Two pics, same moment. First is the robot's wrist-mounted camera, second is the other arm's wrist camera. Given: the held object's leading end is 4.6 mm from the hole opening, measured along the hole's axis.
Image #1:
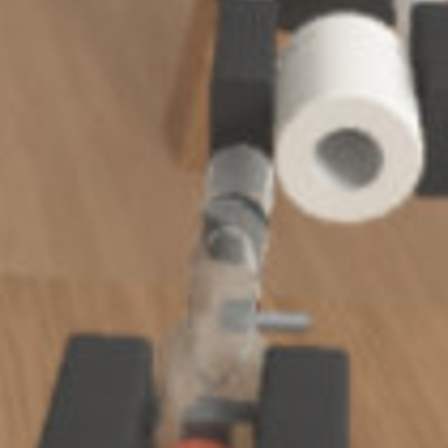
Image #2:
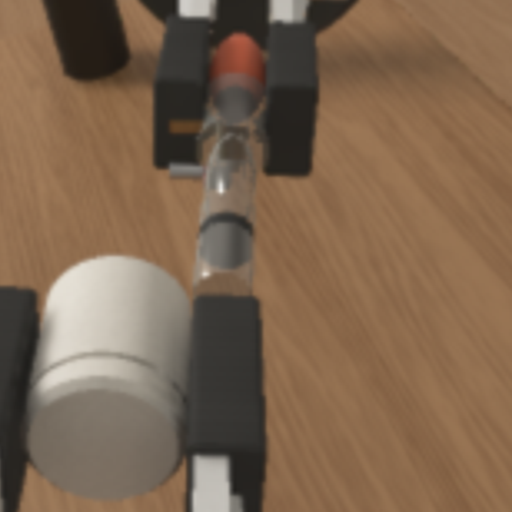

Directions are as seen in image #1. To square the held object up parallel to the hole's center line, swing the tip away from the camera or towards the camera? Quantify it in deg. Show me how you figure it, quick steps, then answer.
Tip at (241, 172)
50 mm back along its center line: (203, 436)
If it were straight, that would be at (224, 438)
The difference has a component of 0.9 px towards the camera
At about 8.34 px/mm, that's 0.9 / 8.34 = 0.1 mm
Its back end leans asin(0.1 / 50) = 0° that way
Answer: 0°
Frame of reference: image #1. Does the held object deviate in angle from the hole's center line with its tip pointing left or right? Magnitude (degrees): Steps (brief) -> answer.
Tip at (241, 172)
50 mm back along its center line: (203, 436)
If it were straight, that would be at (224, 438)
The difference has a component of 21.2 px left
At about 10.73 px/mm, that's 21.2 / 10.73 = 2.0 mm
Its back end leans asin(2.0 / 50) = 2° that way, so its tip points right
Answer: Right, 2°
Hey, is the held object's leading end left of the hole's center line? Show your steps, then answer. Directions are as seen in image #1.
Tip at (241, 172), hole at (347, 160)
Gap along the axis ≈ 4.6 mm
Pushed straight in, it lands at (242, 154)
Its miss has a component of 105.5 px left
Scale that way ≈ 8.1 px/mm
Offset = 105.5 / 8.1 = 13.0 mm
Answer: Yes
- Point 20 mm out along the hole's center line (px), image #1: (352, 246)
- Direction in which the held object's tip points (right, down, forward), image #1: [0.05, -0.54, 0.84]
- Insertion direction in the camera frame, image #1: [0.01, -0.54, 0.84]
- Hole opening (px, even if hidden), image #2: (119, 314)
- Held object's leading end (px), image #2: (222, 295)
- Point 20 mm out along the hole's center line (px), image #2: (129, 229)
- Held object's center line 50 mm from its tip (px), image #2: (234, 117)
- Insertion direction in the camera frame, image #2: [-0.03, 0.55, -0.83]
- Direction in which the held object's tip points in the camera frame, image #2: [-0.07, 0.55, -0.83]
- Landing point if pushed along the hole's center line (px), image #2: (222, 317)
